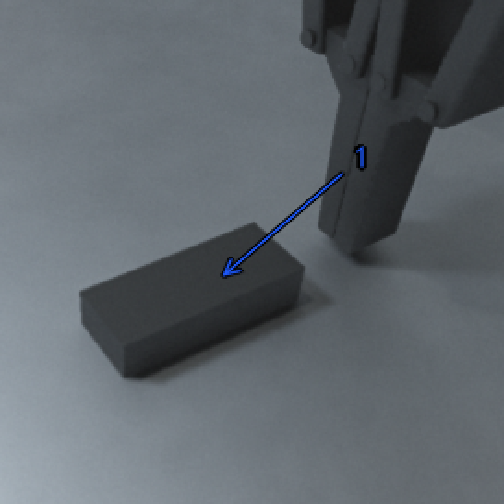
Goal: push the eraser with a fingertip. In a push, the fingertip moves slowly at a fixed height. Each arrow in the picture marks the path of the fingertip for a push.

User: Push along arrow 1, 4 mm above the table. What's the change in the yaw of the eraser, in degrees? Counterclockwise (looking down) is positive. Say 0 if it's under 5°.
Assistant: 0
